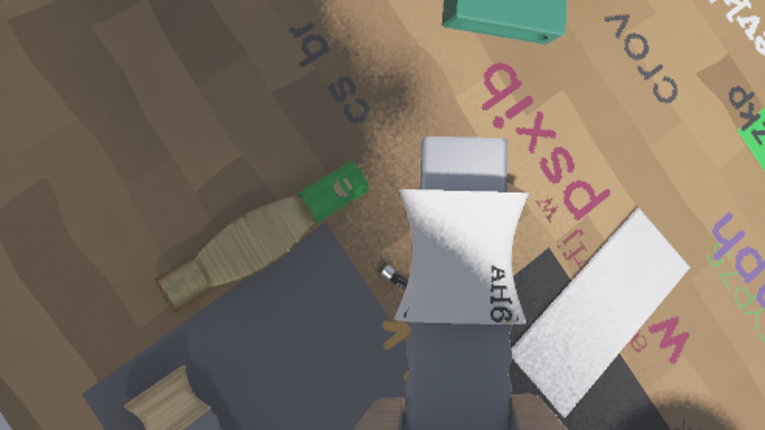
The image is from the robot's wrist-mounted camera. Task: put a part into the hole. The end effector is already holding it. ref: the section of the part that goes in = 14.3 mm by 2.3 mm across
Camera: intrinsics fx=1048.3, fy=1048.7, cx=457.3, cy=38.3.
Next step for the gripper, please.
Swing the part's back end 2 deg to the left and 7 deg toward the viewer, pivoting on its tip. Roll it 19 deg clockwise, as seen from its back end. Shift the part 5.1 mm to the right and 2.1 mm toward the viewer. Then push it straight in.
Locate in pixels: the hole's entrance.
x=503, y=31
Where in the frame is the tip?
x=465, y=137
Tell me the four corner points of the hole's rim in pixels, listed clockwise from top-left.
x=455, y=26, x=463, y=20, x=551, y=36, x=541, y=41
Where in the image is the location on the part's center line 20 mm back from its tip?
x=461, y=262
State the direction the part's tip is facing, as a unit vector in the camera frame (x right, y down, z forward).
[0.03, -0.99, 0.15]
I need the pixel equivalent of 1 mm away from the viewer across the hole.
1.7
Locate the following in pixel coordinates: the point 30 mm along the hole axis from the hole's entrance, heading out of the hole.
x=492, y=212
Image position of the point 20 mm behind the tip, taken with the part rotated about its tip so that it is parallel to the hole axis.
x=456, y=261
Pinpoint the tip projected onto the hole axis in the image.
x=496, y=137
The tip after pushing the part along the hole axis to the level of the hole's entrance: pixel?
x=472, y=33
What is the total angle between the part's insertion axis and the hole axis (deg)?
8
